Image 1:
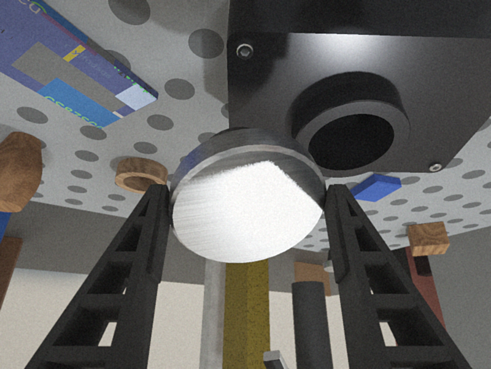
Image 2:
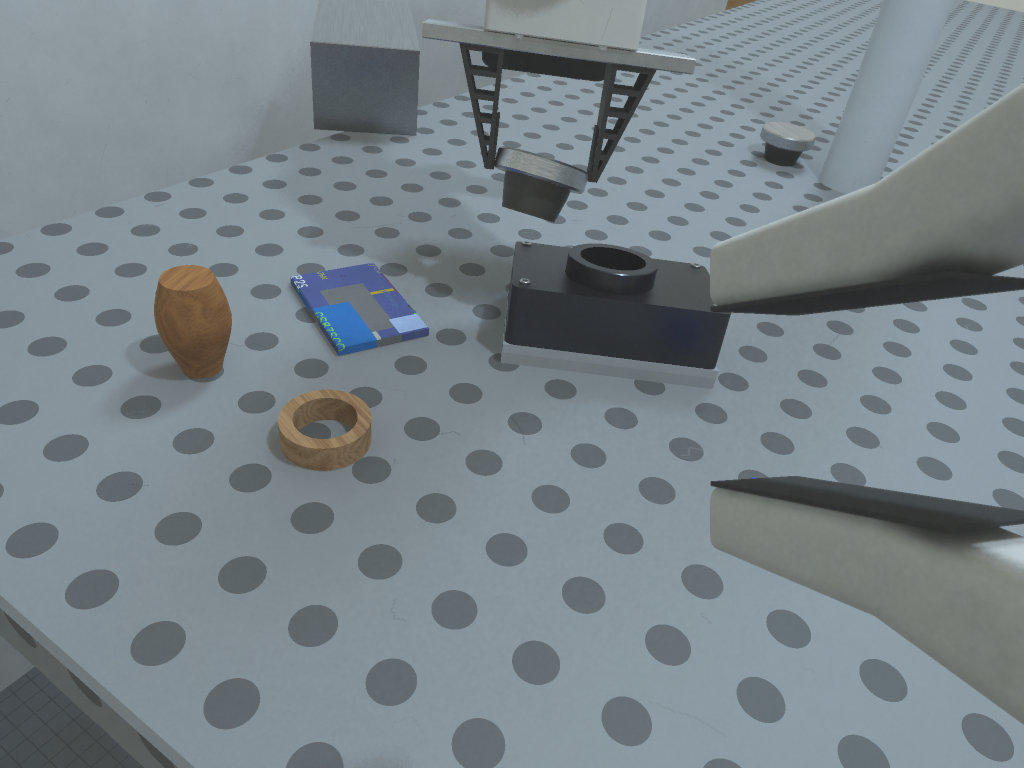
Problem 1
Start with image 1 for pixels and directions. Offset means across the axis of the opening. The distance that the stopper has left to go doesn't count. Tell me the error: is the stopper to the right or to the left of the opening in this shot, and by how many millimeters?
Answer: To the left, 38.6 millimeters

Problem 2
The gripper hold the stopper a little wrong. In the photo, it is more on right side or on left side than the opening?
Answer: Left side

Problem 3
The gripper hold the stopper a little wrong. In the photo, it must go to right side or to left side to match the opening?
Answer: Right side

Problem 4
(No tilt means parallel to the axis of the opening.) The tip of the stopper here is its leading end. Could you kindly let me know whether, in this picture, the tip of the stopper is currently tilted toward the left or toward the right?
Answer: The tip is tilted toward the left.

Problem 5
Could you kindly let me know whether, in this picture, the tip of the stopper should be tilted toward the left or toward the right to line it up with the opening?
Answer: The tip should be tilted toward the right.

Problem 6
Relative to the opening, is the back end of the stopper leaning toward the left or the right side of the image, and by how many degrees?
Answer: Toward the right side, 13 degrees

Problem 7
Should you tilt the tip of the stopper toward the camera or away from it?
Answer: toward

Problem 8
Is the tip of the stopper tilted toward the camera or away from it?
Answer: away

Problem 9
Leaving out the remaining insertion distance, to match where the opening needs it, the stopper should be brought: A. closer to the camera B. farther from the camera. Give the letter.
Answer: B

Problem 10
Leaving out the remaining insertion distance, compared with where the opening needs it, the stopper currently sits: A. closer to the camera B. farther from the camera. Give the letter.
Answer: A
